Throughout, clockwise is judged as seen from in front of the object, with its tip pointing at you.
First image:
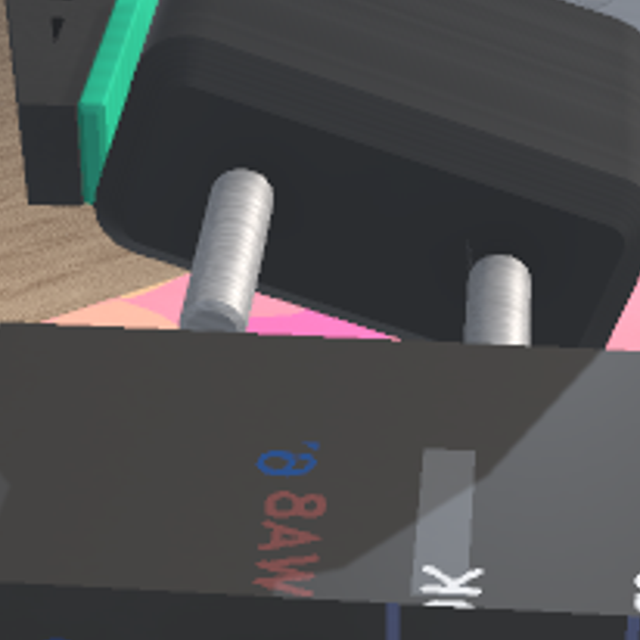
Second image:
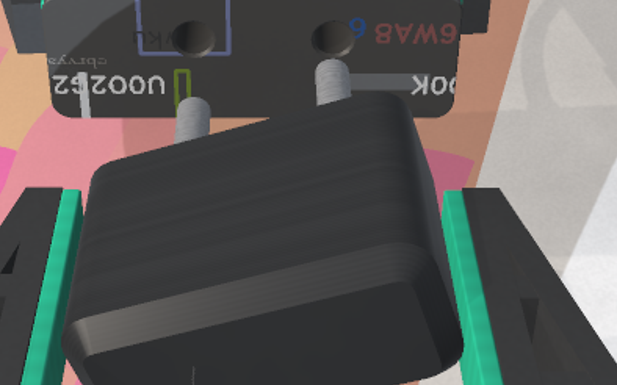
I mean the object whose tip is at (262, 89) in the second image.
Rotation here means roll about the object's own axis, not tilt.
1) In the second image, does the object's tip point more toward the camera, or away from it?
away
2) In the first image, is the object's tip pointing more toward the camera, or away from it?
toward
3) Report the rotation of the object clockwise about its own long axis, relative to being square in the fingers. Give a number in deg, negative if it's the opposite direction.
18
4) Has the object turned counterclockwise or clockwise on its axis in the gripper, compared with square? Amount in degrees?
18° clockwise
